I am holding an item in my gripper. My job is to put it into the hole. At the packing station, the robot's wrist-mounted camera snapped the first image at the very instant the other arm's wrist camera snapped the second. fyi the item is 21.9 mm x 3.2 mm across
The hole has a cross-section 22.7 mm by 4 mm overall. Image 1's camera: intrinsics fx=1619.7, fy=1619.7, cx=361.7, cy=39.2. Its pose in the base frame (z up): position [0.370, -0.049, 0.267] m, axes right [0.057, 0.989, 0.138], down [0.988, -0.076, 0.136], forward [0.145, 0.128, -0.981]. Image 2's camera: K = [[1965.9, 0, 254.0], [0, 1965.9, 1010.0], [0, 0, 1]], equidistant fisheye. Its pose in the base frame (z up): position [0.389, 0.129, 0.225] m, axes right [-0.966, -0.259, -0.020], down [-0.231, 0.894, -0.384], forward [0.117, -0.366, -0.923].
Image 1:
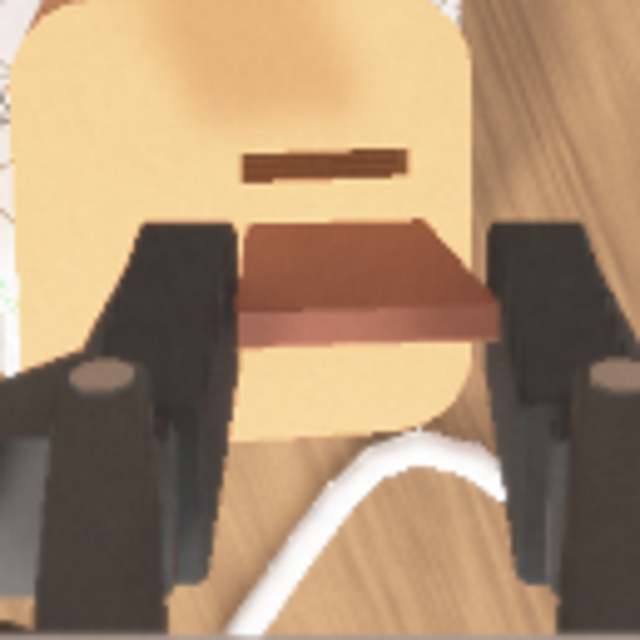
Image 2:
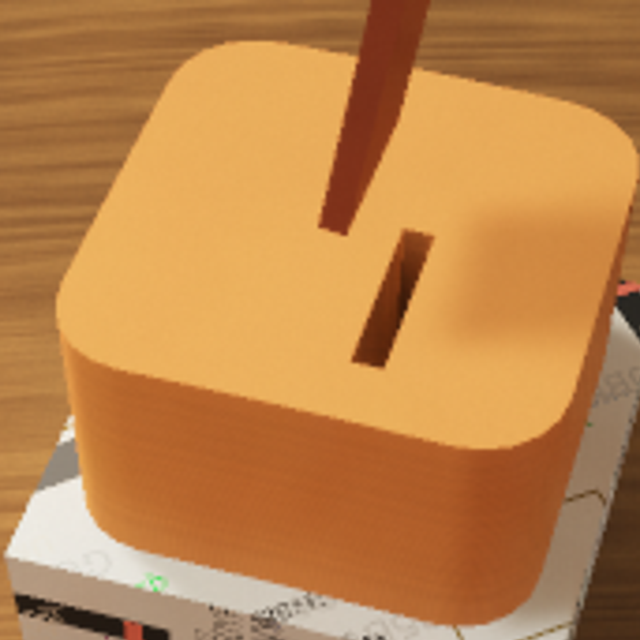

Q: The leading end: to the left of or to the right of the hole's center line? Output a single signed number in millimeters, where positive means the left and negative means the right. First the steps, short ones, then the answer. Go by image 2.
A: Leading end at (359, 173), hole at (394, 296)
Gap along the axis ≈ 17.6 mm
Pushed straight in, it lands at (356, 281)
Its miss has a component of 38.5 px to the left
Scale that way ≈ 8.65 px/mm
Offset = 38.5 / 8.65 = 4.5 mm
=> +4.5
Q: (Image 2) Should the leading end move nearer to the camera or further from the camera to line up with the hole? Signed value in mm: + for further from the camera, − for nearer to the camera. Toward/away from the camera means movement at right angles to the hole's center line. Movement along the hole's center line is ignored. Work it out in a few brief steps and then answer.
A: Image 2: leading end at (359, 173), hole at (394, 296)
Image 1: leading end at (335, 234), hole at (326, 165)
Let g be the gap along the axis, d the offset away from image 2's camera, and s the offset to the right in image 2
s ≈ -4.4 mm
In image 2 it looks 13.6 mm out along the axis: 0.69 g + 0.73 d + 0.01 s = 13.6
In image 1 it looks -3.1 mm across the axis (right is positive): -0.97 d + 0.23 s = -3.1
Solving: g = 17.5 mm, d = 2.2 mm
=> -2.2
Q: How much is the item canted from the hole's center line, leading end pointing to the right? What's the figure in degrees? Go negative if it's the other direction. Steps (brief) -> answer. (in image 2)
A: Leading end at (359, 173)
20 mm back along its center line: (394, 33)
If it were straight, that would be at (363, 34)
The difference has a component of 31.2 px to the right
At about 9.85 px/mm, that's 31.2 / 9.85 = 3.2 mm
Its tail end leans asin(3.2 / 20) = 9° that way, so its leading end points to the left
=> -9
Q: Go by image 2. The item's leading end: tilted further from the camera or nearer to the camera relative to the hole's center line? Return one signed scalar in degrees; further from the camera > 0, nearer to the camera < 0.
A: -2
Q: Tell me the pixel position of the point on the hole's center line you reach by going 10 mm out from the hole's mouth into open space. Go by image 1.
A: (335, 182)
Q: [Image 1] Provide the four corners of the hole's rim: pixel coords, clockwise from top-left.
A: (240, 154), (409, 147), (410, 176), (241, 183)
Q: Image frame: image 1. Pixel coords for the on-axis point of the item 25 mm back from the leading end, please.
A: (344, 261)
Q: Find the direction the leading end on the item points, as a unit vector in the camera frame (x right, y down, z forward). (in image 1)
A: [-0.06, 0.01, 1.00]
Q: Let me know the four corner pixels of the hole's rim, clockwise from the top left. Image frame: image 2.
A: (403, 228), (435, 235), (384, 369), (350, 361)
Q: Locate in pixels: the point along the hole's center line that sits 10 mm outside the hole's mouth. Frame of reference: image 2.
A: (397, 236)
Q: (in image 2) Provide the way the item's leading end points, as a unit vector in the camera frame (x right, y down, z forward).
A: [-0.14, 0.41, 0.90]
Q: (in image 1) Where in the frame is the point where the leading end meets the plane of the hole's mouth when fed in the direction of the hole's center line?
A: (319, 201)
